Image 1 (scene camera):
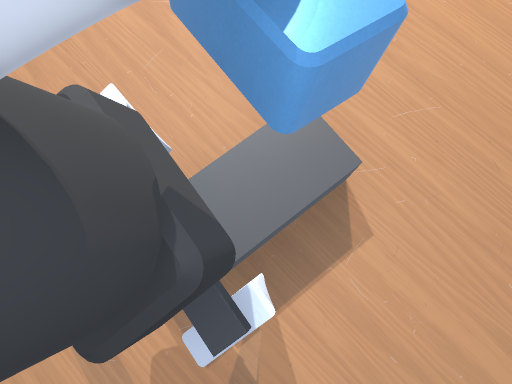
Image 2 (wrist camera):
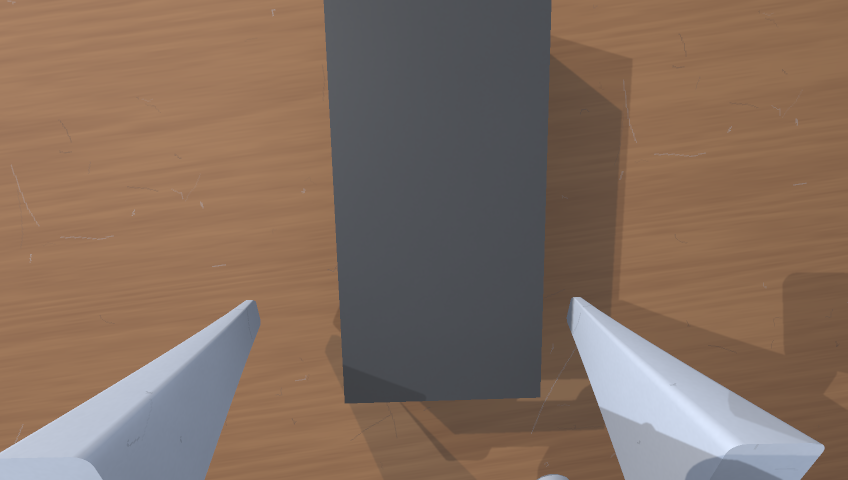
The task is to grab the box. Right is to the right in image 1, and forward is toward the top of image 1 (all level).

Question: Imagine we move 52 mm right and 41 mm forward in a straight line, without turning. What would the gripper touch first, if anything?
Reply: Nothing
